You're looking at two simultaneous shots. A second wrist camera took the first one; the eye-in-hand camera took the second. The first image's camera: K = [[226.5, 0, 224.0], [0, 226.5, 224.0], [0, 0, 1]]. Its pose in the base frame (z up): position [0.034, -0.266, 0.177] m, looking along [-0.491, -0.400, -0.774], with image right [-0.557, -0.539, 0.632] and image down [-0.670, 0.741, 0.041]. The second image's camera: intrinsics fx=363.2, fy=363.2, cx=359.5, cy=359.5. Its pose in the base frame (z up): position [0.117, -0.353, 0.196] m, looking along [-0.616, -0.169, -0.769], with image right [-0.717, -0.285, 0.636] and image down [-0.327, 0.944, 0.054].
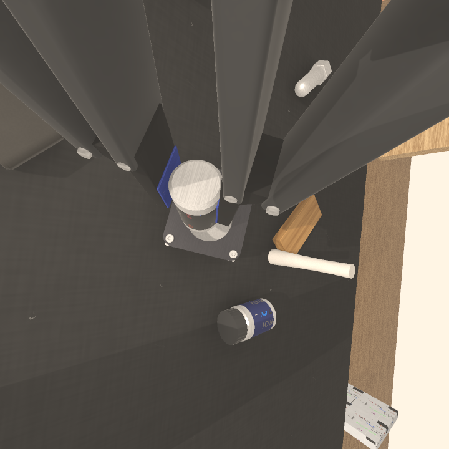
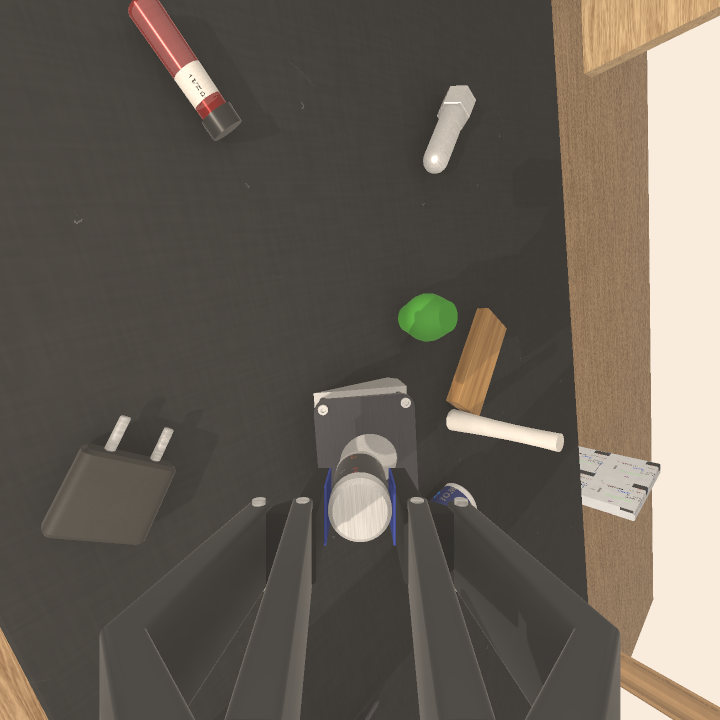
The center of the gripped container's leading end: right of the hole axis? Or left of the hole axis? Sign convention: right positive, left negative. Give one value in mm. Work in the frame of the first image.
-7
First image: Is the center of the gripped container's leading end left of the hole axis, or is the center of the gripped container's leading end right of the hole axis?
Left
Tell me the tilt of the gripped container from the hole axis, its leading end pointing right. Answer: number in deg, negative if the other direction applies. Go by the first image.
3
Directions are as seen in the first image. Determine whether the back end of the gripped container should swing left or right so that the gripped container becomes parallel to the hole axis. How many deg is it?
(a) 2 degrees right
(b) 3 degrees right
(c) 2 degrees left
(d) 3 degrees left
b
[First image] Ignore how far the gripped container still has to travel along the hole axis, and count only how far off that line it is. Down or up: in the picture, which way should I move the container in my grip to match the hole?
down
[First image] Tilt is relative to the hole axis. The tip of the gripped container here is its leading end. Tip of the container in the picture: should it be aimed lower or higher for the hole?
higher
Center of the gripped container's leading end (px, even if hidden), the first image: (201, 213)
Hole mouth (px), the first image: (209, 218)
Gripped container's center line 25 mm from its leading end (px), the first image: (199, 201)
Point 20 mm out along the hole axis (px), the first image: (211, 214)
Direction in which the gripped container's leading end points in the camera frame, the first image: [-0.05, 0.26, 0.97]
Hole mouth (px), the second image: (369, 462)
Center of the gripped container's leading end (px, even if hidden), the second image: (360, 474)
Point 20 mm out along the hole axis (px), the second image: (373, 476)
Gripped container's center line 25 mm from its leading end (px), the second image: (360, 490)
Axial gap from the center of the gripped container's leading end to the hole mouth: 14 mm
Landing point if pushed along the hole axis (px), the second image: (357, 464)
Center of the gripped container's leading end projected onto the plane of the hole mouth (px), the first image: (200, 216)
